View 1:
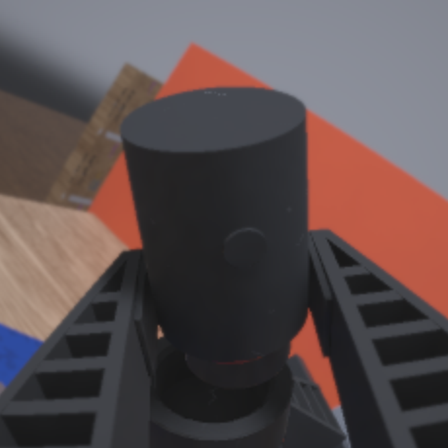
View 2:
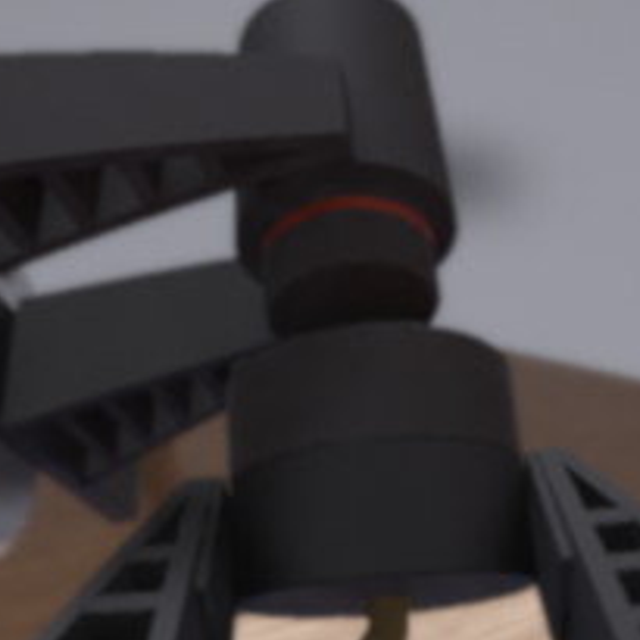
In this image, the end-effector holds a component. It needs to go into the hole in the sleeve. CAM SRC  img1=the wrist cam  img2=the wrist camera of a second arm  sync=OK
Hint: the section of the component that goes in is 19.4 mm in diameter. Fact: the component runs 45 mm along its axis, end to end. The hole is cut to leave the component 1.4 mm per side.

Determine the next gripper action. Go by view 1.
Tilt the component's tail end 7.7 degrees to the right and 3.5 degrees away from the viewer, pivoting on its tip. Move the component 4.5 mm to the left. Then slide it straight in.

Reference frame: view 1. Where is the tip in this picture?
(237, 351)

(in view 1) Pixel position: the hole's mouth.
(211, 375)

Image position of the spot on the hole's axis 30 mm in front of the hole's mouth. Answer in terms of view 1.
(217, 238)

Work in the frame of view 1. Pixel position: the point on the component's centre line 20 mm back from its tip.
(228, 262)

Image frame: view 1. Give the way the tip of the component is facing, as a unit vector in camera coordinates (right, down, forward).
[0.08, 0.83, 0.55]

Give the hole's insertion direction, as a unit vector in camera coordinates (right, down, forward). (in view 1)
[-0.06, 0.87, 0.50]

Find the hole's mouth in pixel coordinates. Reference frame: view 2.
(368, 382)

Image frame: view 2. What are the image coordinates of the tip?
(353, 314)

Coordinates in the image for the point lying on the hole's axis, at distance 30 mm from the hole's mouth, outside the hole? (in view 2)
(351, 161)

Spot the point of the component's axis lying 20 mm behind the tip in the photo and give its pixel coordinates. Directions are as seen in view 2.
(341, 180)

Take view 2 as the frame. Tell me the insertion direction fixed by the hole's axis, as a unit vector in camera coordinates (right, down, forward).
[0.09, 0.96, -0.27]

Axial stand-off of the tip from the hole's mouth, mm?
6.4 mm

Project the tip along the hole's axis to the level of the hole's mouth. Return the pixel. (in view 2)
(357, 368)

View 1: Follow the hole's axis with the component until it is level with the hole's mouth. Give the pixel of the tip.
(235, 376)

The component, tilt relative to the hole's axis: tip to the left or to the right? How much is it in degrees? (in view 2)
1.1 degrees right
